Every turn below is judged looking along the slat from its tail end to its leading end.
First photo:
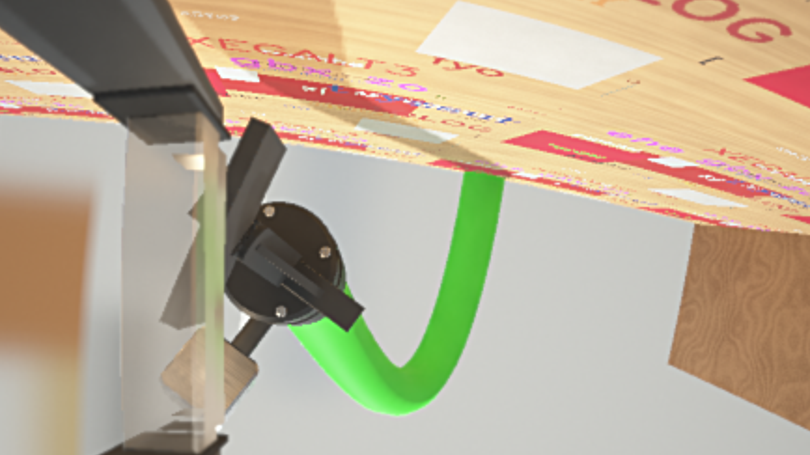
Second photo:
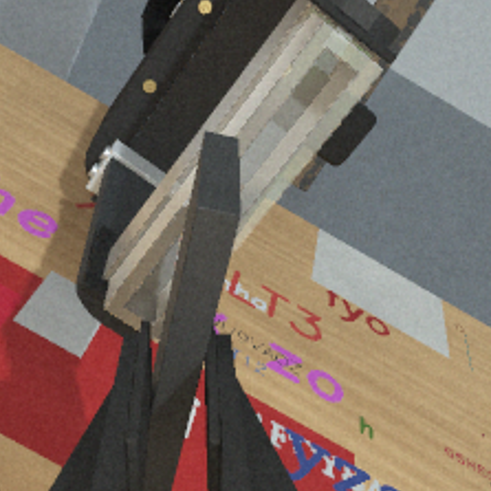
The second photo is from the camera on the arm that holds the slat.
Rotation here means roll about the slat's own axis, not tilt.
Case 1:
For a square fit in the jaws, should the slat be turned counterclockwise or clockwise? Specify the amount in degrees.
counterclockwise, 11.7°
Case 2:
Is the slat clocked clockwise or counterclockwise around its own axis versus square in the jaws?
clockwise
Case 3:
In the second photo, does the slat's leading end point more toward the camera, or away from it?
away
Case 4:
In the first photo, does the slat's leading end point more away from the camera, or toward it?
toward
